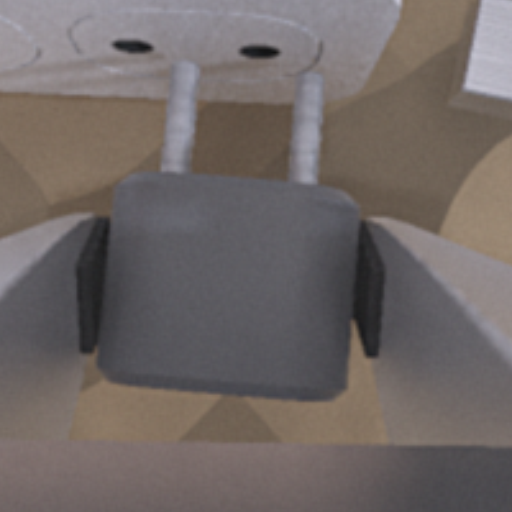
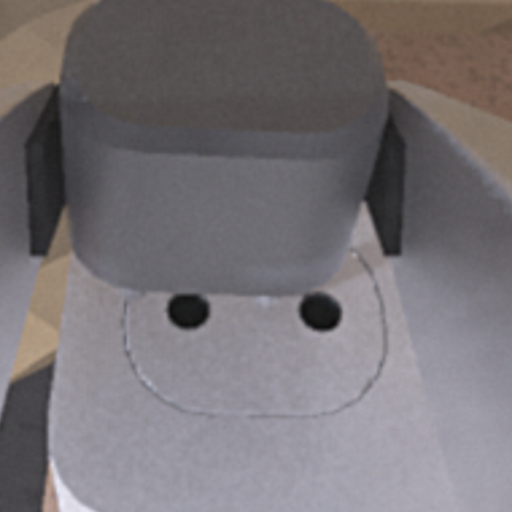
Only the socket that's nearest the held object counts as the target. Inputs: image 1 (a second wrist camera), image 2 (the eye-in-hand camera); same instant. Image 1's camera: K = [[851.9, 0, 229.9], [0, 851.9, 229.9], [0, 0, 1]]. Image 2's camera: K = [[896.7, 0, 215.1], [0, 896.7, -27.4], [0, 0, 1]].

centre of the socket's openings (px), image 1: (196, 49)
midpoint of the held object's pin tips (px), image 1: (248, 69)
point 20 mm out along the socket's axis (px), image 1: (189, 180)
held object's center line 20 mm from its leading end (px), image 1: (237, 199)
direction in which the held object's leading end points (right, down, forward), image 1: [0.09, -0.99, 0.13]
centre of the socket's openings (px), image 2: (254, 310)
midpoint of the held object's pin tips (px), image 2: (199, 291)
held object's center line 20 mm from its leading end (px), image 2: (209, 207)
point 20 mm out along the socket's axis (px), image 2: (263, 228)
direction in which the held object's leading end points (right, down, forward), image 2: [-0.07, 0.77, 0.63]
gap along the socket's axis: 2 mm
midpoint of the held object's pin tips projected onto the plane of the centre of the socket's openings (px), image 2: (199, 299)
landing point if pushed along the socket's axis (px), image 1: (249, 55)
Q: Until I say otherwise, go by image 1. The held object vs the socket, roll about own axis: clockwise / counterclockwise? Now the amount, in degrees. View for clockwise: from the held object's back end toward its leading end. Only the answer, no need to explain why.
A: 0 deg
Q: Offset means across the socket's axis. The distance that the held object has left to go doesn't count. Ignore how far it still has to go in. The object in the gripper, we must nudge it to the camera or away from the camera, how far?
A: To the camera, 1 mm.
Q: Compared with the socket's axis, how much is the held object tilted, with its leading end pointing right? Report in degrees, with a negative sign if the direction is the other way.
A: 2
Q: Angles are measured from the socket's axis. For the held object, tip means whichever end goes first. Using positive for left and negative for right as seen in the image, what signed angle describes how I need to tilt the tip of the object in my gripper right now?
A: 2°
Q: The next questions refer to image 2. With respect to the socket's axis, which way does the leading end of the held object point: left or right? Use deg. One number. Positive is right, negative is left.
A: -2
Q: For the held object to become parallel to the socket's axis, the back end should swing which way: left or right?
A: left
